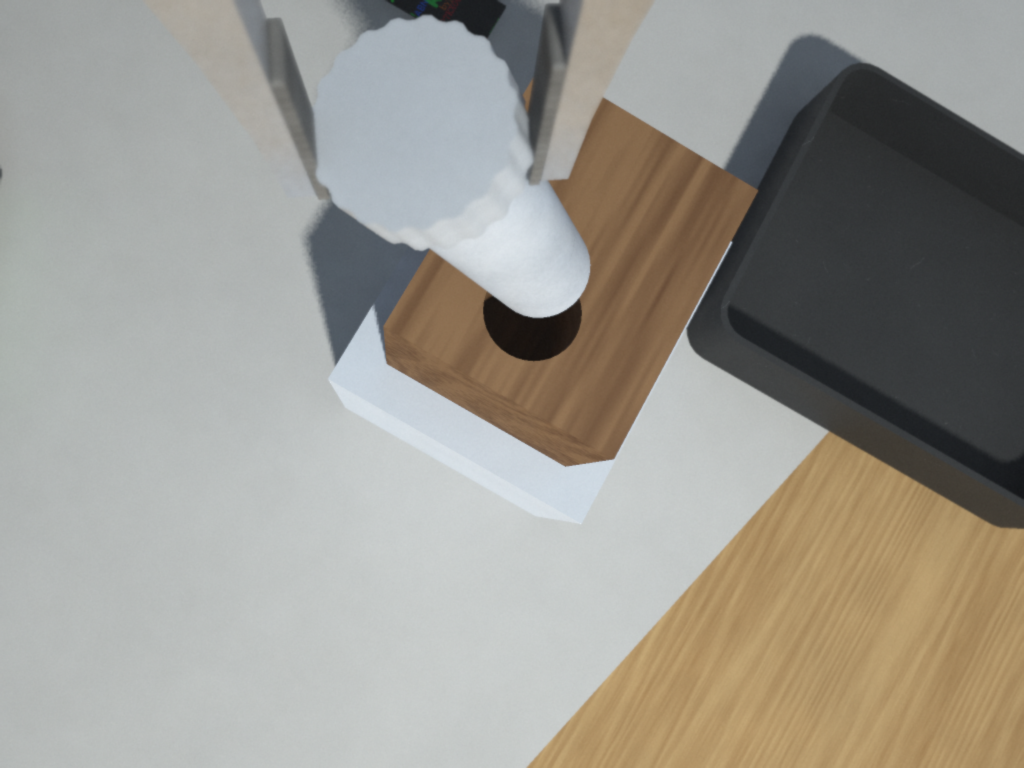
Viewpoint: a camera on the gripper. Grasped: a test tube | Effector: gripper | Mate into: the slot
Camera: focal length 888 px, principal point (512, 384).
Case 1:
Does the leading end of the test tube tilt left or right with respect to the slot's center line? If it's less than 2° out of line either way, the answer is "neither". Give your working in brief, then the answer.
Leading end at (541, 268)
50 mm back along its center line: (481, 202)
If it were straight, that would be at (592, 189)
The difference has a component of 107.5 px left
At about 6.33 px/mm, that's 107.5 / 6.33 = 17.0 mm
Its back end leans asin(17.0 / 50) = 20° that way, so its leading end points right
Answer: right
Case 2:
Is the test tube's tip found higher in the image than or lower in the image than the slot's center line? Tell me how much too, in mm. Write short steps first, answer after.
Leading end at (541, 268), slot at (532, 311)
Gap along the axis ≈ 7.3 mm
Pushed straight in, it lands at (535, 276)
Its miss has a component of 34.8 px up in the image
Scale that way ≈ 4.48 px/mm
Offset = 34.8 / 4.48 = 7.8 mm
Answer: higher, 7.8 mm
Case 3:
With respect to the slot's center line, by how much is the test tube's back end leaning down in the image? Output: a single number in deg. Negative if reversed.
2
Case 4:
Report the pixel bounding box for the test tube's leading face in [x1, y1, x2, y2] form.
[497, 224, 585, 313]
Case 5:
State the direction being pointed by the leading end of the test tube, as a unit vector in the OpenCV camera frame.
[0.22, 0.08, 0.97]
